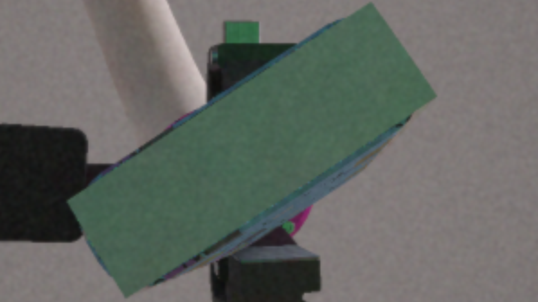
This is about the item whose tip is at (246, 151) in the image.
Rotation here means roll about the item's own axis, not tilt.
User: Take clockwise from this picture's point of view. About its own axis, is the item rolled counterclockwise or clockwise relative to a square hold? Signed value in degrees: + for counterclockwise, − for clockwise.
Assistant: 32

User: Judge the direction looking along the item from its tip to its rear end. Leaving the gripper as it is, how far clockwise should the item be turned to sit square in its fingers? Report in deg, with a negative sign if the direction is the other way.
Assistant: 32

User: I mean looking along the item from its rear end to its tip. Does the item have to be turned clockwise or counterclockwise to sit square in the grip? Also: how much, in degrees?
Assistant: Counterclockwise, 32 deg

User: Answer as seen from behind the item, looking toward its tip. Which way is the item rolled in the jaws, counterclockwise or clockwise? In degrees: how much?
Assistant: Clockwise, 32 deg
